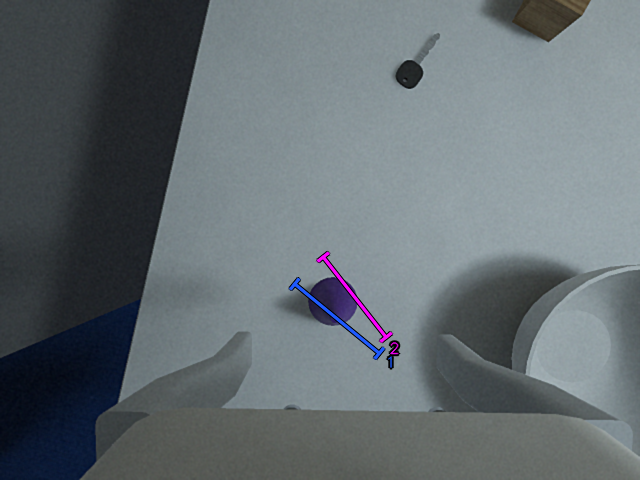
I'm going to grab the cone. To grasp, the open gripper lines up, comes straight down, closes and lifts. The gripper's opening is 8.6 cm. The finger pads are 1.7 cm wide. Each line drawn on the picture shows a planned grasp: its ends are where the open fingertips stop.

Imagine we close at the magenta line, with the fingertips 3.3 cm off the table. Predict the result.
The fingers miss it, and close on air.
